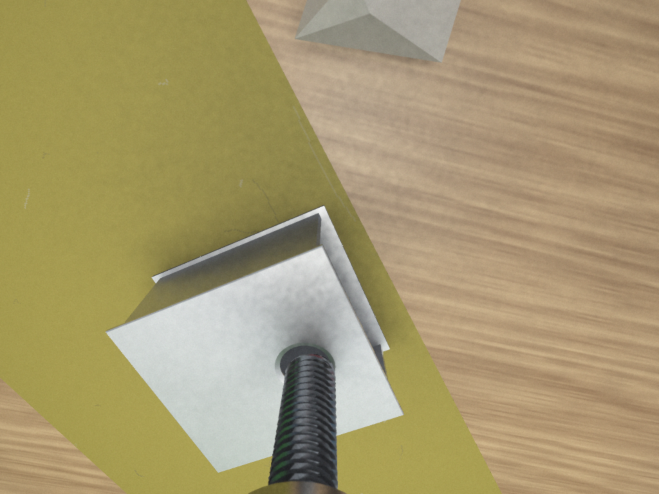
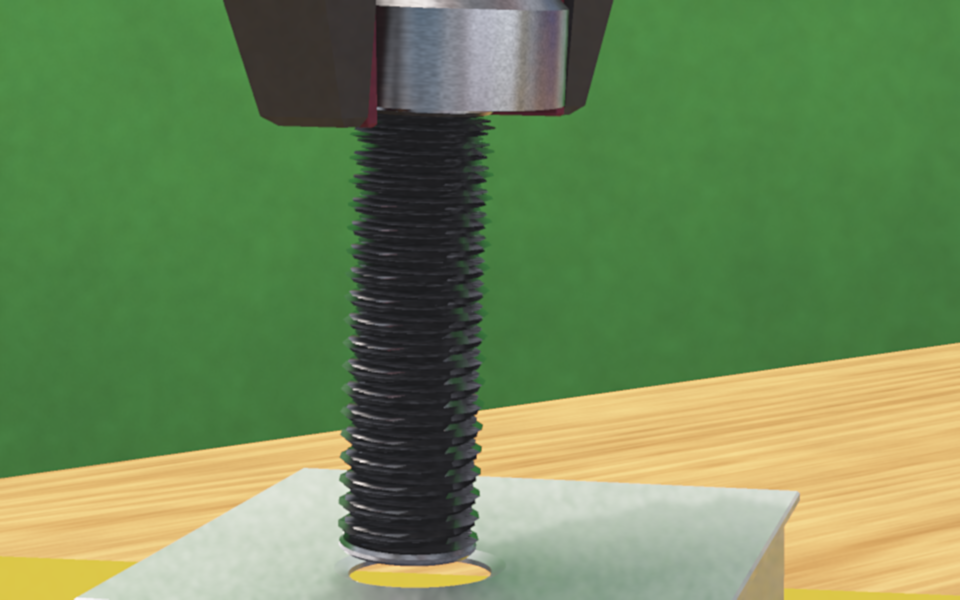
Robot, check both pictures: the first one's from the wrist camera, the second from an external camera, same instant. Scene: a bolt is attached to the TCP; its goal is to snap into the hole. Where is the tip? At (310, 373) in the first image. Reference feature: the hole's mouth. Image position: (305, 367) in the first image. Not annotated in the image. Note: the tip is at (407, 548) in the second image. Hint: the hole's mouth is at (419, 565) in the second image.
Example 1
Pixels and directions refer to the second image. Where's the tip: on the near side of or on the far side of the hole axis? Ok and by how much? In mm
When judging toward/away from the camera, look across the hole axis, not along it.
1.6 mm to the near side
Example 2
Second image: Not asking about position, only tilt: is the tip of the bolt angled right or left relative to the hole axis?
Left
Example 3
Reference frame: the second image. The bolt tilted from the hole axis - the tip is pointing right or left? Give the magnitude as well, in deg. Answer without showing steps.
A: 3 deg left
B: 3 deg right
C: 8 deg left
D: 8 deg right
A
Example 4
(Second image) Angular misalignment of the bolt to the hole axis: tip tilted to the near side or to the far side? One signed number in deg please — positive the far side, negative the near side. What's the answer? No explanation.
2
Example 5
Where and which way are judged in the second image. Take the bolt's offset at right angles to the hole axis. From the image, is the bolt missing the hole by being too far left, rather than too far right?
Yes
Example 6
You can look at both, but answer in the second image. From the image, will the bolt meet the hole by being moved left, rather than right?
No
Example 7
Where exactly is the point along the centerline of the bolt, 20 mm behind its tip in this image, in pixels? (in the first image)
(308, 410)
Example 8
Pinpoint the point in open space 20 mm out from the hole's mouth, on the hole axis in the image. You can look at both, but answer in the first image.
(301, 406)
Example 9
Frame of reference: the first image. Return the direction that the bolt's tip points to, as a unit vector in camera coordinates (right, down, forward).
[0.00, -0.35, 0.94]
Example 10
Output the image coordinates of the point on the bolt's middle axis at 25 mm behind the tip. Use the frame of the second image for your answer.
(413, 372)
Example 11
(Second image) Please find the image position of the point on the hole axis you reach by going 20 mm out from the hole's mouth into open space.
(418, 425)
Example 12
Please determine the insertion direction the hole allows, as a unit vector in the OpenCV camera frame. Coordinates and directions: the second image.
[0.01, 0.99, 0.12]
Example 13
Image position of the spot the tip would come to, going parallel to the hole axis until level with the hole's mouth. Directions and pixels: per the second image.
(407, 568)
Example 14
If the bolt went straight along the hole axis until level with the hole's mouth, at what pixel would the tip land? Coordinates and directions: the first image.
(310, 368)
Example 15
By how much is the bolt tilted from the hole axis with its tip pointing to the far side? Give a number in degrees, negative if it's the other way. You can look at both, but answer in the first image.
4
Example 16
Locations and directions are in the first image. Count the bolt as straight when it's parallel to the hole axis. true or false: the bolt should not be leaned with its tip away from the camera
true
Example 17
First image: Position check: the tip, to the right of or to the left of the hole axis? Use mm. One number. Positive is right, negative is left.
2.3
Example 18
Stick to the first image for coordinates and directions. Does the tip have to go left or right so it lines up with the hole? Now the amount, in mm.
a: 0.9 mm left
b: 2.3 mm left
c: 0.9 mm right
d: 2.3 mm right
b
